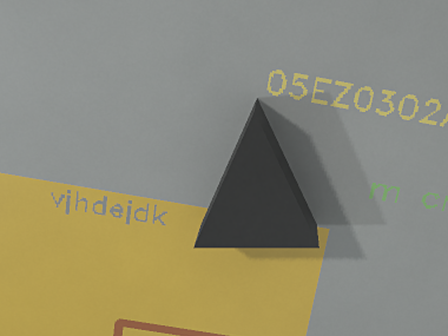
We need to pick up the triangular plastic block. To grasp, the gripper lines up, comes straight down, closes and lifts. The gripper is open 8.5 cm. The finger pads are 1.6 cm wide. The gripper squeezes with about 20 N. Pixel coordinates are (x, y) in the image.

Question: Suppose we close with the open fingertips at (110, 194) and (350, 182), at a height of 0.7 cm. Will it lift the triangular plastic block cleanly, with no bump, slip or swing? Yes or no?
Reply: Yes
